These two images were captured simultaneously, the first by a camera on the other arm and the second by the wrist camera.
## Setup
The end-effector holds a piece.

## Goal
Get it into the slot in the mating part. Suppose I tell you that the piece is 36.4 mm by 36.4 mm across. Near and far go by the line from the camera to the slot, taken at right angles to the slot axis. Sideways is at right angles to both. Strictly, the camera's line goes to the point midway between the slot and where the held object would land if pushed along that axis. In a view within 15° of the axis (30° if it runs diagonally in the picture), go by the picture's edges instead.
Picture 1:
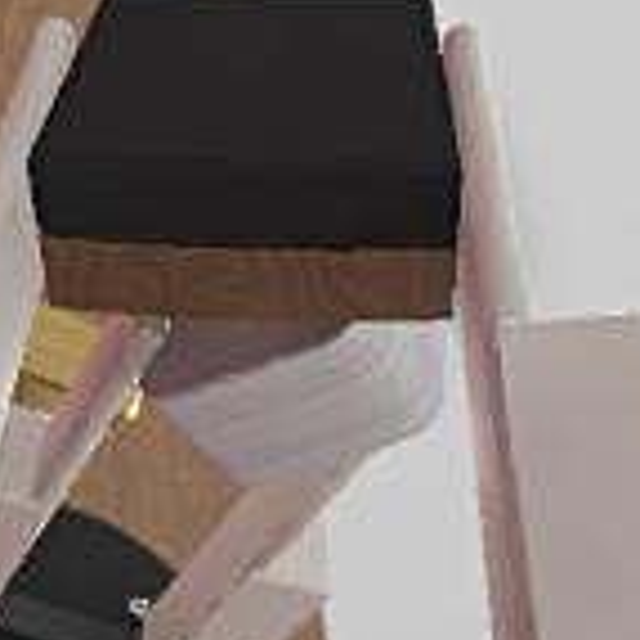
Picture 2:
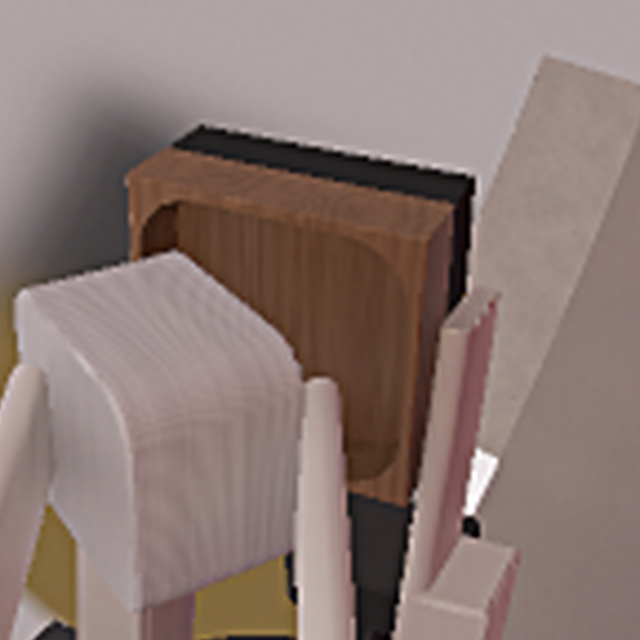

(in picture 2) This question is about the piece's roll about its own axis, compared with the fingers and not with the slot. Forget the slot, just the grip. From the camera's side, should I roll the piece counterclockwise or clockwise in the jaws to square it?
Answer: clockwise
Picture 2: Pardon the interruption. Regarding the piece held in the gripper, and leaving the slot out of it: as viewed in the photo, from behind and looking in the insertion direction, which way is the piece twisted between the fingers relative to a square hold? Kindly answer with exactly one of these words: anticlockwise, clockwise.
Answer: anticlockwise
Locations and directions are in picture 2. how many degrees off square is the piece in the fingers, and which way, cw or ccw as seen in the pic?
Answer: 2.2° ccw
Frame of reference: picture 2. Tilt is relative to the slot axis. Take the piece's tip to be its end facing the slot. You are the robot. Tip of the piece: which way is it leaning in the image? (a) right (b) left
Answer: a
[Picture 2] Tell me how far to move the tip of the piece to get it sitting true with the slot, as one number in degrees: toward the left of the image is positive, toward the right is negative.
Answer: 25.8°
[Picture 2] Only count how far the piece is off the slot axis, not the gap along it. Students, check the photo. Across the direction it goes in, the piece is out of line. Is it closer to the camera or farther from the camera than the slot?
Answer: Closer
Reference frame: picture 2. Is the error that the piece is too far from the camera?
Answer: No
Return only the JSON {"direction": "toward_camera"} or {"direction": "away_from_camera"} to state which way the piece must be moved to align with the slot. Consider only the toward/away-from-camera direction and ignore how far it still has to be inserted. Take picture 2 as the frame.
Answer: {"direction": "away_from_camera"}
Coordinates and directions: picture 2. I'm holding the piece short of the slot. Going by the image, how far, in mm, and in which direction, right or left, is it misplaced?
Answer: 1.4 mm, right
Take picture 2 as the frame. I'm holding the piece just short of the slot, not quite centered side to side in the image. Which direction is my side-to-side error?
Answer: Rightward.
